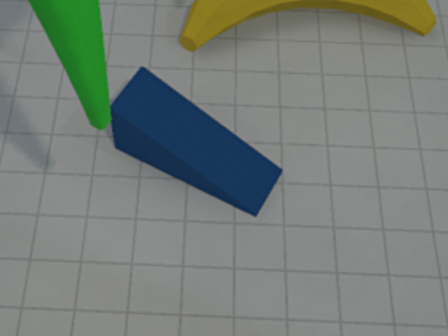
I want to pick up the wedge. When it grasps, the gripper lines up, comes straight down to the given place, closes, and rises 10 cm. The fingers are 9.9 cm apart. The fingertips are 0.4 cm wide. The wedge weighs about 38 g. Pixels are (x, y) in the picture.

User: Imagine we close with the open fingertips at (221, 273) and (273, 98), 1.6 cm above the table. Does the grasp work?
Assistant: No
